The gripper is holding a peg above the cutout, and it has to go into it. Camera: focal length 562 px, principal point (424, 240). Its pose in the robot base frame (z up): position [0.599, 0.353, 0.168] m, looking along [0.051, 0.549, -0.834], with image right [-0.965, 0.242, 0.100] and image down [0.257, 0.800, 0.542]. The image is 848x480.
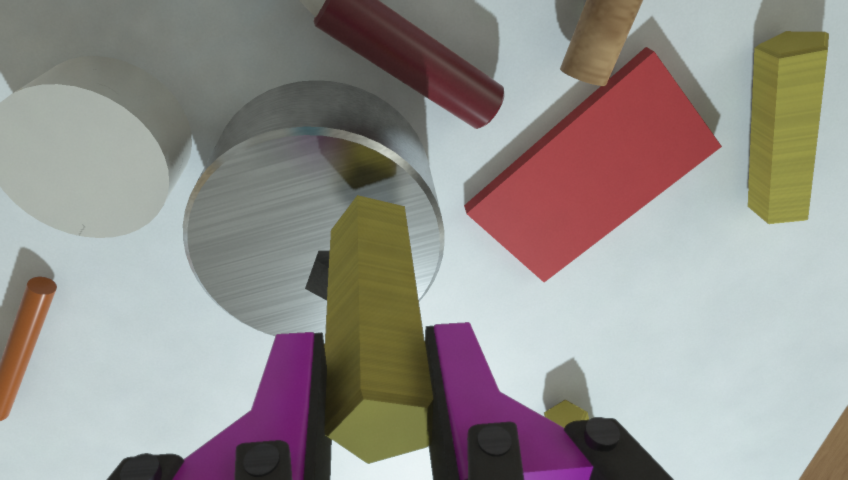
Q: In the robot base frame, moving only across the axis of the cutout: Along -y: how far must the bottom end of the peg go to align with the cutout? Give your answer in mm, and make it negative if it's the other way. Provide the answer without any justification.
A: -20

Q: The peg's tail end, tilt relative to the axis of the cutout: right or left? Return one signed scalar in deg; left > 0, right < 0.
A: -0.4

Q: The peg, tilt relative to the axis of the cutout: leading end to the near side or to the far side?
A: near side

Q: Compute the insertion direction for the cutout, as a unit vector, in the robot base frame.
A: [0.00, 0.00, -1.00]

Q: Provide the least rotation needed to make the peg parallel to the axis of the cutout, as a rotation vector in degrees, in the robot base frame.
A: [2, 0, 0]

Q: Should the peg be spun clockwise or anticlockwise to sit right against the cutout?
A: anticlockwise

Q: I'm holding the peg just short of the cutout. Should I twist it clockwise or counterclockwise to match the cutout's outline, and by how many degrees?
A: Counterclockwise, 14.8 degrees.

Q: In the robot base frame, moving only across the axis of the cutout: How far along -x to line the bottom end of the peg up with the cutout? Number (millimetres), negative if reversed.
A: -14

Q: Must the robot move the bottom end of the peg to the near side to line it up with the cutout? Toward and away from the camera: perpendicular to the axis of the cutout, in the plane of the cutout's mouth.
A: no

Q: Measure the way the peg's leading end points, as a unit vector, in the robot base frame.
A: [0.00, -0.04, -1.00]

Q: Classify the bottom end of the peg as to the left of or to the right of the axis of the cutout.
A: right

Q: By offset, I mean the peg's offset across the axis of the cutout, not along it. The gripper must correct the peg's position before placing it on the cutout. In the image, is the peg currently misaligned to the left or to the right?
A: To the right

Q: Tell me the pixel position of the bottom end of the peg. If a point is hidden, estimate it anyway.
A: (371, 225)

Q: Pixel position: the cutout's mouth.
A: (344, 278)

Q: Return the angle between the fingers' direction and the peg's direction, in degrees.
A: 0.0°

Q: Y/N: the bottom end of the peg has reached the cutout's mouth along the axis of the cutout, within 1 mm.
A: no

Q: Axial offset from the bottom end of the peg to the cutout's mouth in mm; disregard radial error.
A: 9 mm

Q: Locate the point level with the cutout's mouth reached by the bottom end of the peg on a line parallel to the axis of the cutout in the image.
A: (371, 208)
